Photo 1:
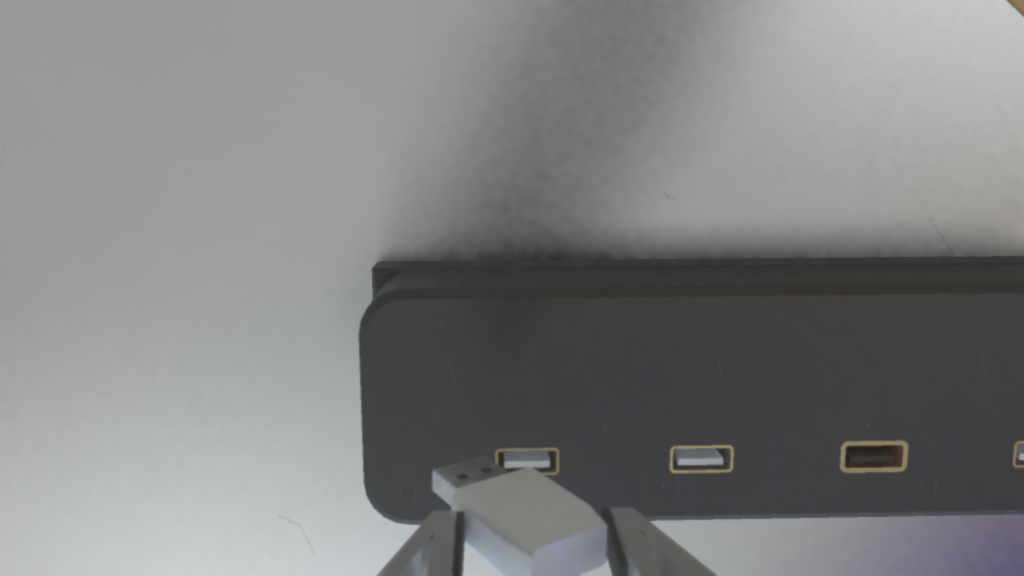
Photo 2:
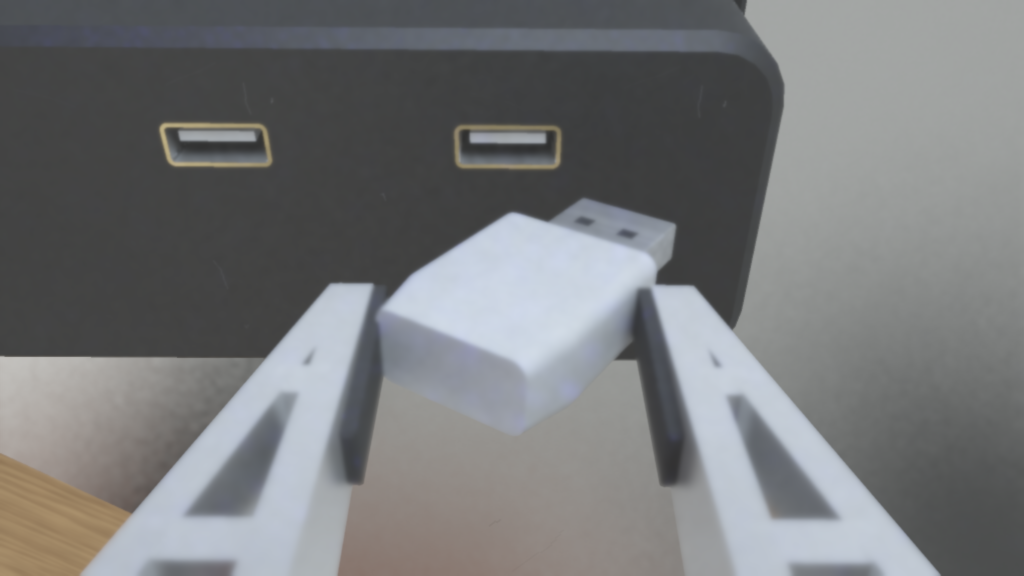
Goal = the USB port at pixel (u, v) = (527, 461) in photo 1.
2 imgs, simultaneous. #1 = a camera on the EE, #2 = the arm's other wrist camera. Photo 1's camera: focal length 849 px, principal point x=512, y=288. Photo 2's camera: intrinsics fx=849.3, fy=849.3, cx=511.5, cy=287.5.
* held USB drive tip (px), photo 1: x=458, y=472
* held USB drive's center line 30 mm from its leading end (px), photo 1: x=552, y=543
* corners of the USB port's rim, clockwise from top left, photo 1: x=497, y=451, x=556, y=450, x=556, y=472, x=497, y=473
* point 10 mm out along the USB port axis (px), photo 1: x=529, y=480
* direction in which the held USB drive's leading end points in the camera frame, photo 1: [-0.57, -0.22, 0.79]
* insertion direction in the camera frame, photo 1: [-0.03, -0.16, 0.99]
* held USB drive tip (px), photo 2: x=626, y=227
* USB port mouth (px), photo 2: x=507, y=147
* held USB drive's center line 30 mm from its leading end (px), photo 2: x=480, y=345
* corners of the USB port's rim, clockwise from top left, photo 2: x=458, y=128, x=557, y=129, x=555, y=164, x=459, y=164
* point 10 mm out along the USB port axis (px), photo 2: x=507, y=184
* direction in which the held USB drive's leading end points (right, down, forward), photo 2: [0.54, -0.41, 0.74]
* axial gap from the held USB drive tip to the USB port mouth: 13.9 mm
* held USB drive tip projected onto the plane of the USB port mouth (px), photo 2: x=614, y=171
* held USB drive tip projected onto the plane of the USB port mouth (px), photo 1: x=461, y=447
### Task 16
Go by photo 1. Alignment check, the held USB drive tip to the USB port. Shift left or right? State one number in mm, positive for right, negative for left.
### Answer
+13.8
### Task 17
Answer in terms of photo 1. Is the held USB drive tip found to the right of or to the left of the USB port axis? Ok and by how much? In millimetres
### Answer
left, 13.8 mm
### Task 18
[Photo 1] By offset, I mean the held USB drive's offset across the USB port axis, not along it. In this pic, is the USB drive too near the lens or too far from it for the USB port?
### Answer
Too near
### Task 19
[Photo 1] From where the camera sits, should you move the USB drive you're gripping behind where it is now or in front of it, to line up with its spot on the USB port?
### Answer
Behind
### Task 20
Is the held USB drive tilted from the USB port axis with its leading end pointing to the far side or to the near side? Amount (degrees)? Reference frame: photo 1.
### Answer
near side, 6.8°
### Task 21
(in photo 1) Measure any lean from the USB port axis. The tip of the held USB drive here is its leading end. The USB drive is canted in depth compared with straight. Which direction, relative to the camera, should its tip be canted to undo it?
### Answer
Away from the camera
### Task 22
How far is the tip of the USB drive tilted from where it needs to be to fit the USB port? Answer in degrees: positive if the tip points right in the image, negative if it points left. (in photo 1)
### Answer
-32.7°
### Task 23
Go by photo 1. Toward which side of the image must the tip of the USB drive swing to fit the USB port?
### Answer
Right
